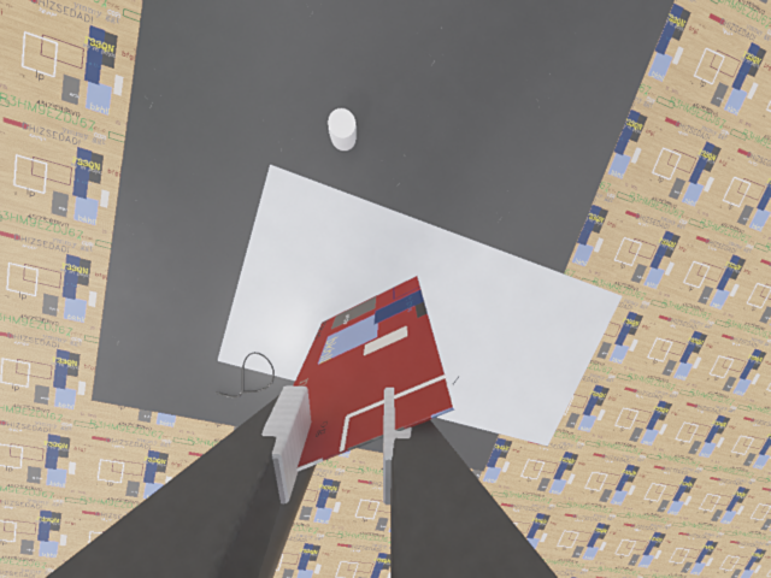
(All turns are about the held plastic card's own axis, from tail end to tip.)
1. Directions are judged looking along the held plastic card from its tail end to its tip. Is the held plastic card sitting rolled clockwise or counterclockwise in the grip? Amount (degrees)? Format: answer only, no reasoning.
28 degrees counterclockwise
